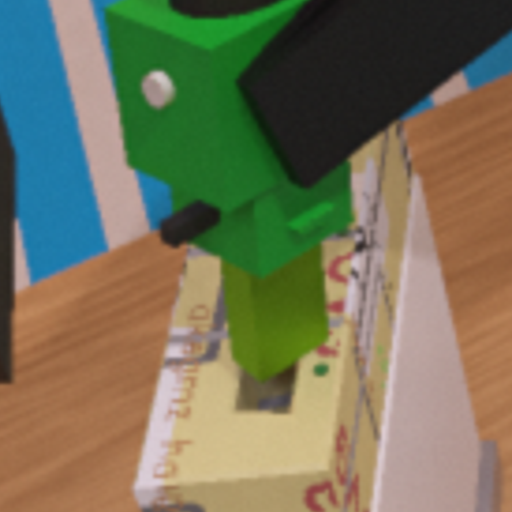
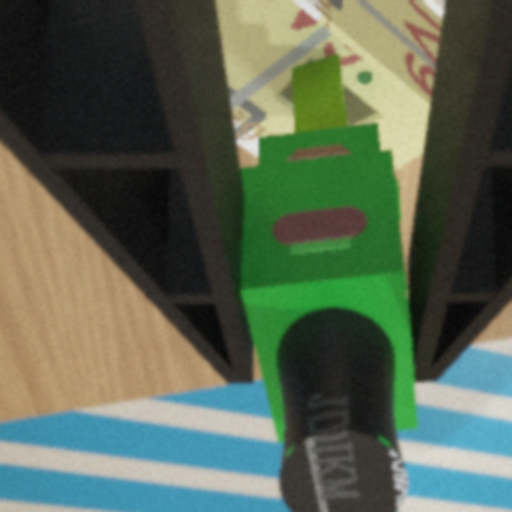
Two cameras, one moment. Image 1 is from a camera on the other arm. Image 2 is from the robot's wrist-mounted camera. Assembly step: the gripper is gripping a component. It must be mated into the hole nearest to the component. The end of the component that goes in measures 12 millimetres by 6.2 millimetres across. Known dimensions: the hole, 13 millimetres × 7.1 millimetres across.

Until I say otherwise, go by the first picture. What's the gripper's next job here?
Swing the component's tail end 10 degrees to the left and 4 degrees toward the viewer, pivoting on its tip. Twist it 37 degrees anticlockwise, as seen from its tail end. Shift the component 2.2 mm to the left and 2.0 mm toward the viewer. Then push it straight in.
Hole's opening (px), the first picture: (266, 376)
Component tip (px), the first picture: (277, 353)
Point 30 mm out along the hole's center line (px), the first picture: (201, 172)
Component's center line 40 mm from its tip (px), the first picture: (246, 45)
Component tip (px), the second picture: (320, 94)
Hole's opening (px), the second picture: (326, 104)
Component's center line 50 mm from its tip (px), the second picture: (337, 386)
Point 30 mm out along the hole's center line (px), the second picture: (330, 292)
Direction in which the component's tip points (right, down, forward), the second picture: [-0.04, -0.83, 0.55]
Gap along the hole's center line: 1.2 mm
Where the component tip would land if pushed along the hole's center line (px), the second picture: (320, 87)
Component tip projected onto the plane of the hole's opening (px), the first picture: (280, 361)
